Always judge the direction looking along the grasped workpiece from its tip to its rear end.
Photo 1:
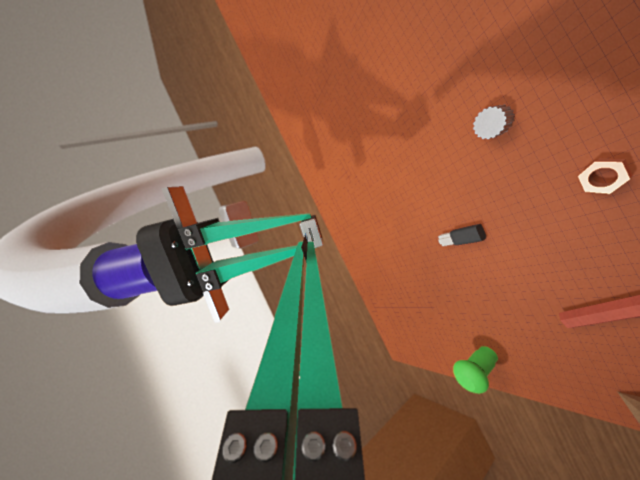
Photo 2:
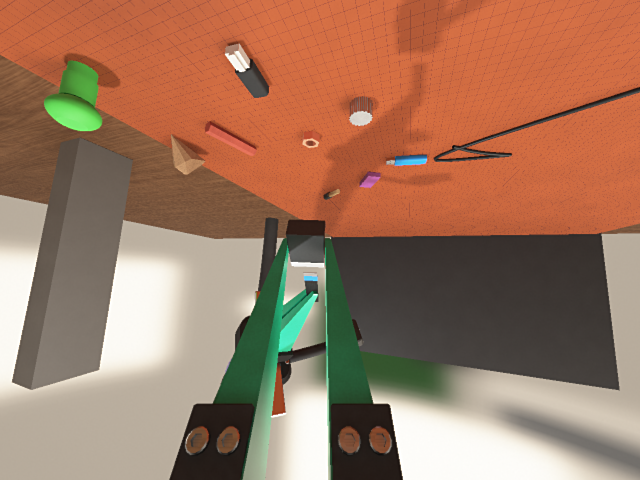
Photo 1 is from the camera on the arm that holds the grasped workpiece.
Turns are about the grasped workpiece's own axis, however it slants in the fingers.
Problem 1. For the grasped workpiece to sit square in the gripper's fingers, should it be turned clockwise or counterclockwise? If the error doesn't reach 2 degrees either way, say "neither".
counterclockwise

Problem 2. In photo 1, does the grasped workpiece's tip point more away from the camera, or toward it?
away

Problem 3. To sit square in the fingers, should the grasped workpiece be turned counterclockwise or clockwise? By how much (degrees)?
counterclockwise, 16 degrees

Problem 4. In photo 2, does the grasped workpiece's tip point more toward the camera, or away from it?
toward
